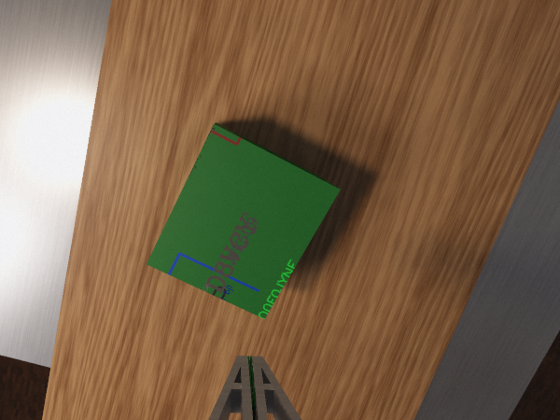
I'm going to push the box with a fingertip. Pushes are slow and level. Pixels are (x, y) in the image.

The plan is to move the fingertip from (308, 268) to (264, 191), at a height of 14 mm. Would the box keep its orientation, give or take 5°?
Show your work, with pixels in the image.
In the image, it goes mostly up.
The center of mass is at (239, 216). Projected to the push's height, it's at (239, 211).
The push's line passes right of the center of mass.
Pushing up, right of the center of mass, turns it counterclockwise.
Answer: No.
